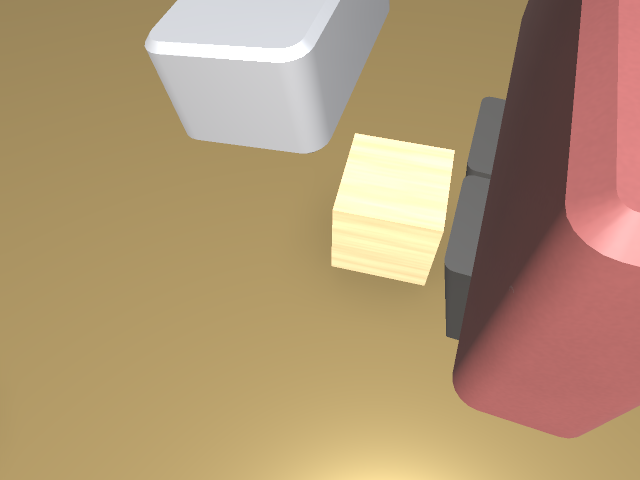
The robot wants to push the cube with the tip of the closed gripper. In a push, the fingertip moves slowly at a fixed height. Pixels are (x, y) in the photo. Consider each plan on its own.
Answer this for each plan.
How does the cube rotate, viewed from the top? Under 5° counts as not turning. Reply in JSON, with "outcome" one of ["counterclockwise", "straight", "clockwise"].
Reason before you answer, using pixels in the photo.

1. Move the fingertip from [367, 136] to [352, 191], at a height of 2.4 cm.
Center of mass: [390, 210]
Looking along the push, its line passes 2.6 cm right of the center of mass.
Pushing on the right turns it counterclockwise.
Answer: {"outcome": "counterclockwise"}

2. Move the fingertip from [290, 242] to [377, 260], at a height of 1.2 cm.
Center of mass: [390, 210]
Looking along the push, its line passes 2.6 cm right of the center of mass.
Pushing on the right turns it counterclockwise.
Answer: {"outcome": "counterclockwise"}

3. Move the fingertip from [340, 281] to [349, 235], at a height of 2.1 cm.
Center of mass: [390, 210]
Looking along the push, its line passes 2.2 cm left of the center of mass.
Pushing on the left turns it clockwise.
Answer: {"outcome": "clockwise"}
